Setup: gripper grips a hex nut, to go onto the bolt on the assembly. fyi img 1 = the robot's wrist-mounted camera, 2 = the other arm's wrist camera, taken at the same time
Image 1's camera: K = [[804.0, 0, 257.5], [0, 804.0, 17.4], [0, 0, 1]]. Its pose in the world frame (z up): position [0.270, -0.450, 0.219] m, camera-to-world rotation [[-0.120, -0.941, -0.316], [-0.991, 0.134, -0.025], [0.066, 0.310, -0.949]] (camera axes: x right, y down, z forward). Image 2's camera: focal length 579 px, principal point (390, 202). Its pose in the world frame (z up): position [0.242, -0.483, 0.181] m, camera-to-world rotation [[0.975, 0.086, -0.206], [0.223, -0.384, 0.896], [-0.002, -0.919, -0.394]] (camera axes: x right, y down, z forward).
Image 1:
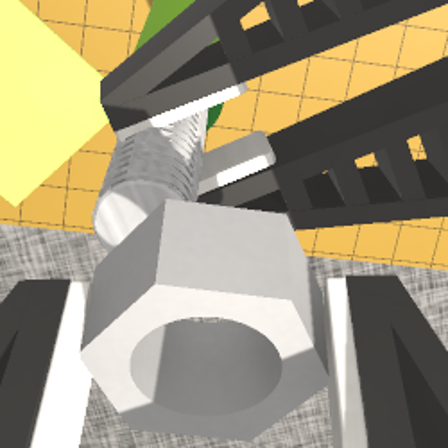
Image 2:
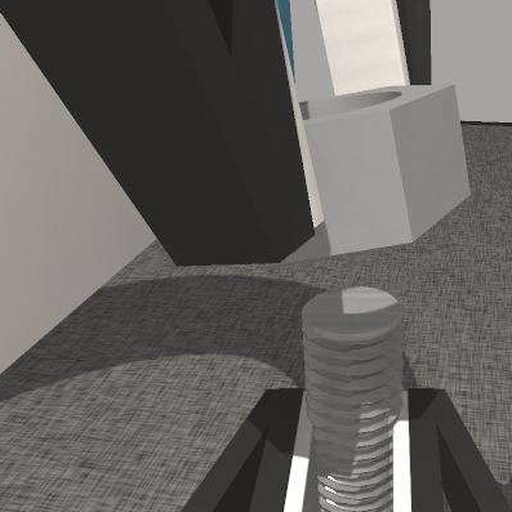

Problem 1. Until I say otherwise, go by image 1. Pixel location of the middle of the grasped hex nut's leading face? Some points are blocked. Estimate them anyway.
(210, 277)
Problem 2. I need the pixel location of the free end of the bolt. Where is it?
(142, 225)
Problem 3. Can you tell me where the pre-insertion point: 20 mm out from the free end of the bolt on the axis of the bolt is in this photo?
(105, 381)
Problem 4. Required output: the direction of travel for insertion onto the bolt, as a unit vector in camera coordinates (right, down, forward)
[0.00, -0.33, 0.94]
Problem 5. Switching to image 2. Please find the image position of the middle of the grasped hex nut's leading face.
(349, 219)
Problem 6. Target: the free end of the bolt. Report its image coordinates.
(352, 308)
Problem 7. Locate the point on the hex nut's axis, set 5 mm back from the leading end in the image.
(336, 154)
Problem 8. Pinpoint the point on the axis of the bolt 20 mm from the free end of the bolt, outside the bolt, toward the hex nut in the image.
(346, 97)
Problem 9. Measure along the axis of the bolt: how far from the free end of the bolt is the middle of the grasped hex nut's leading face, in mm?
12 mm
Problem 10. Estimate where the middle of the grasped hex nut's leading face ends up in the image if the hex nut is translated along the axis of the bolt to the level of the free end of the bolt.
(352, 357)
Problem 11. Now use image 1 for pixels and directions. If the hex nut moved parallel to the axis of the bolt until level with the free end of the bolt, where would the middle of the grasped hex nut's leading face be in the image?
(217, 196)
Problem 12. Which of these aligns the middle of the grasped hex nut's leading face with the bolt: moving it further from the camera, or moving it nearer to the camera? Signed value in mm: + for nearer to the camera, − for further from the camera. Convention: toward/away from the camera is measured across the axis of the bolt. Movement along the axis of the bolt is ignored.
-4
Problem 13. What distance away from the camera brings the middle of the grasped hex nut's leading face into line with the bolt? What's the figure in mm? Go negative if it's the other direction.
4
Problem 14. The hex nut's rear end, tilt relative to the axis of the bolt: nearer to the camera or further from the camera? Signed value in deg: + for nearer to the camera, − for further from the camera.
-10
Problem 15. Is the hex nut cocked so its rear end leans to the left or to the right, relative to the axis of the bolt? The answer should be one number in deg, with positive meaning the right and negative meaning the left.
2
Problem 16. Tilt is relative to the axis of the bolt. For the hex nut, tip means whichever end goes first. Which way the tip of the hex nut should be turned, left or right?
It should be turned to the right.
